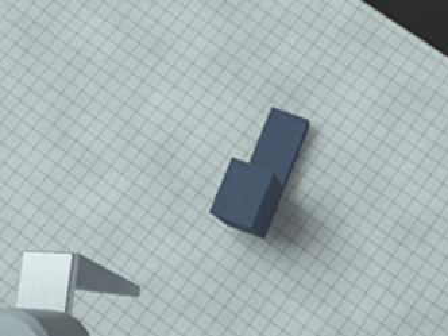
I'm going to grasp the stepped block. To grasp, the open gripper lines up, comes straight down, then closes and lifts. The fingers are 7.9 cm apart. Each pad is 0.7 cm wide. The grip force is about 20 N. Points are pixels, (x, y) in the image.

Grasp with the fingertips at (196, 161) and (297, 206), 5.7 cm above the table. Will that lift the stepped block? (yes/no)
yes
